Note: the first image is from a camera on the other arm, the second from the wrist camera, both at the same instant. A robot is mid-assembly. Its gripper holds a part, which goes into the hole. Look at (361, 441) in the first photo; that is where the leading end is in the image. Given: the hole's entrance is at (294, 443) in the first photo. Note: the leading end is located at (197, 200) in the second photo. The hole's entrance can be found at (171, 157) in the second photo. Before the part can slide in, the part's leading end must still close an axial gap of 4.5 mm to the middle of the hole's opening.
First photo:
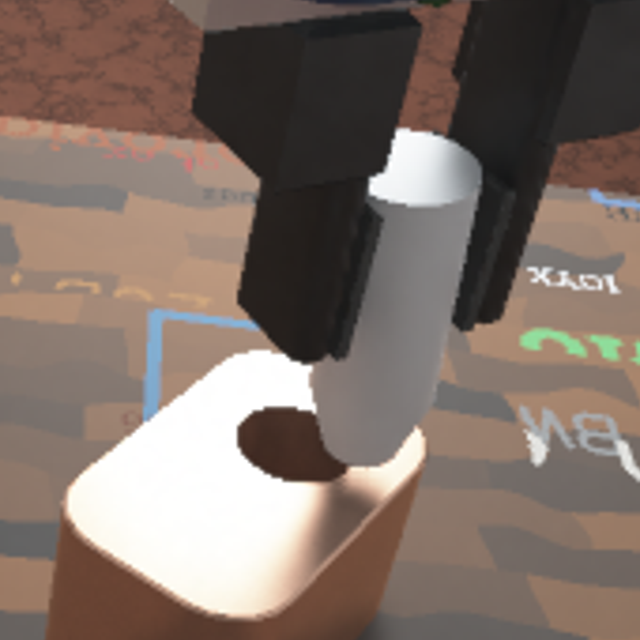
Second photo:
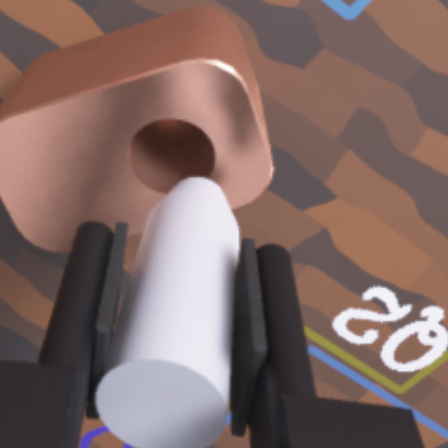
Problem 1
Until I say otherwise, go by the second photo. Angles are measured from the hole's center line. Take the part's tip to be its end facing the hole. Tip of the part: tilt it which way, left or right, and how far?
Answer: 6° to the left
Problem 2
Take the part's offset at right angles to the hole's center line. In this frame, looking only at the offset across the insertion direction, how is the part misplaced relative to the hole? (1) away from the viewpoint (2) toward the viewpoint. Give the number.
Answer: 1
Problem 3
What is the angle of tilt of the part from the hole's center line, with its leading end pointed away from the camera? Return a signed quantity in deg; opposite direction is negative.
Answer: 0
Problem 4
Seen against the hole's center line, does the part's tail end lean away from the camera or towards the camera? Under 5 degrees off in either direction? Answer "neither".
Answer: neither
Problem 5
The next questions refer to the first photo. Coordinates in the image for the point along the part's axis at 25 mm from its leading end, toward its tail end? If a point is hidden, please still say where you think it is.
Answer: (383, 319)
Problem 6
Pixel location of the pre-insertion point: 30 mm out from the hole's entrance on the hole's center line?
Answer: (331, 294)
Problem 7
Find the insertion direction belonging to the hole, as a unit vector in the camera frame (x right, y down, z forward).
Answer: [-0.09, 0.80, 0.59]
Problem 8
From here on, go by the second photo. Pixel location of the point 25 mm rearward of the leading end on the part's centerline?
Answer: (183, 279)
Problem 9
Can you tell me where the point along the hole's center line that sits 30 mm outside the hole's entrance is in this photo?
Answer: (163, 246)
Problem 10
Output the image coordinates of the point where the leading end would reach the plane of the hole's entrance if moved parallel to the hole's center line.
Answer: (198, 188)
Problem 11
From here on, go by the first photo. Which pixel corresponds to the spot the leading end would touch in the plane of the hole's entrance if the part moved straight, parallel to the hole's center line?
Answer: (355, 462)
